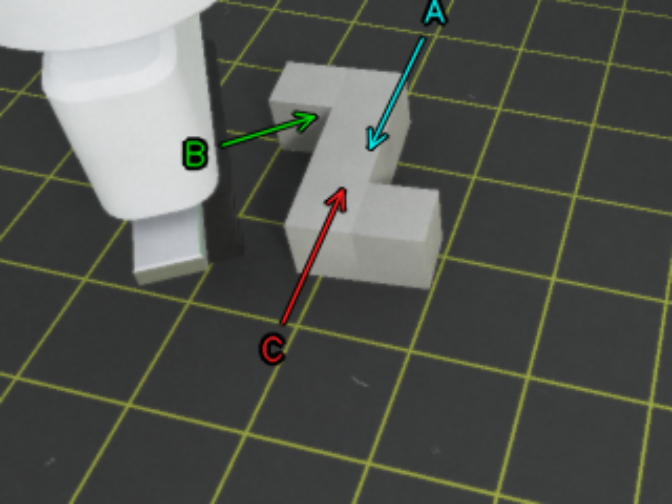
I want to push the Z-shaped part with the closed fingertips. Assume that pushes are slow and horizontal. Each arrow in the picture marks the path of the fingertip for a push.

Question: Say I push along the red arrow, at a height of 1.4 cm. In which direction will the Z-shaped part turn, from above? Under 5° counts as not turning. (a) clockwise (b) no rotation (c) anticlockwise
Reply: b
